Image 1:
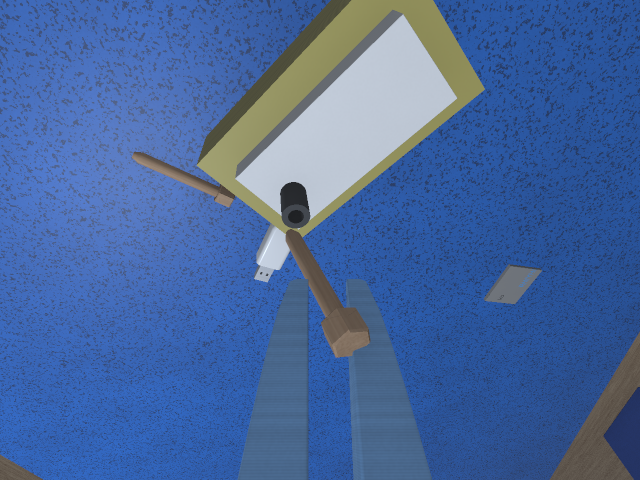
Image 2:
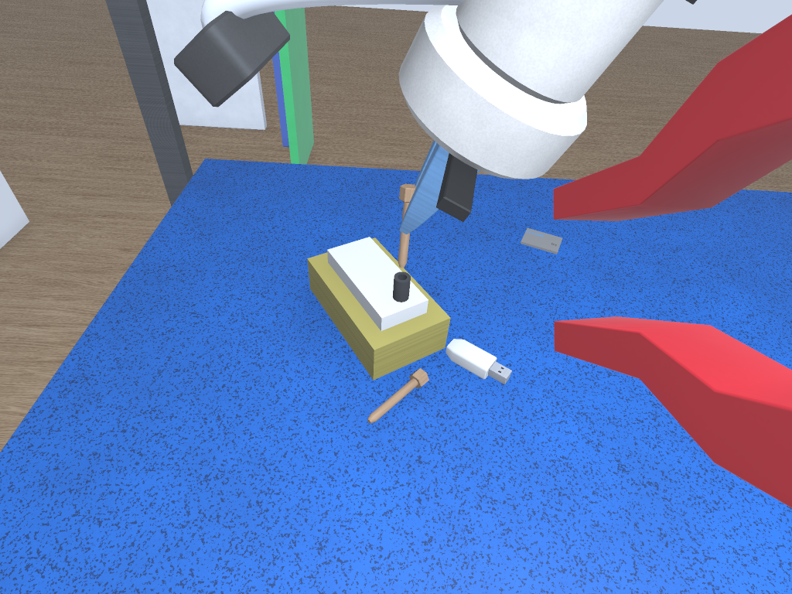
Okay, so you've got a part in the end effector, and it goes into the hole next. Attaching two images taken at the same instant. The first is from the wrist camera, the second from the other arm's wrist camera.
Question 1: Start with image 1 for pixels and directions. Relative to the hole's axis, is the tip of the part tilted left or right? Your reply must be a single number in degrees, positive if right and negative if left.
-14.8
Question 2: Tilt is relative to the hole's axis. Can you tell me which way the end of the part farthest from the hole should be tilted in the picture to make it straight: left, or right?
Left
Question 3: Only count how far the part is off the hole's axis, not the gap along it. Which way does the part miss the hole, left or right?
left
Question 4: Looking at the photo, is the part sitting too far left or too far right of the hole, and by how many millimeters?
Too far left, 2.5 mm
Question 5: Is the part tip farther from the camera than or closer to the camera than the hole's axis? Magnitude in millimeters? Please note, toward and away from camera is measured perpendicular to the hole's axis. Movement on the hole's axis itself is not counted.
Closer, 0.6 mm
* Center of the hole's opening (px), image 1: (296, 216)
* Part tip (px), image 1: (290, 232)
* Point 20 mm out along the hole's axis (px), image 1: (300, 253)
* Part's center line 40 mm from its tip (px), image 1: (340, 322)
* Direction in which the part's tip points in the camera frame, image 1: [-0.35, -0.56, 0.75]
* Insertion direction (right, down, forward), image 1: [-0.10, -0.61, 0.79]
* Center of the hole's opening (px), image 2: (402, 277)
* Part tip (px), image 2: (401, 266)
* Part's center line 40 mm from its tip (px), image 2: (408, 198)
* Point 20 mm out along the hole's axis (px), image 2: (404, 250)
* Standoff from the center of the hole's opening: 9.8 mm
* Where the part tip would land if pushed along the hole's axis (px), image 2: (400, 279)
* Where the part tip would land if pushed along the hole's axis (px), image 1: (288, 216)
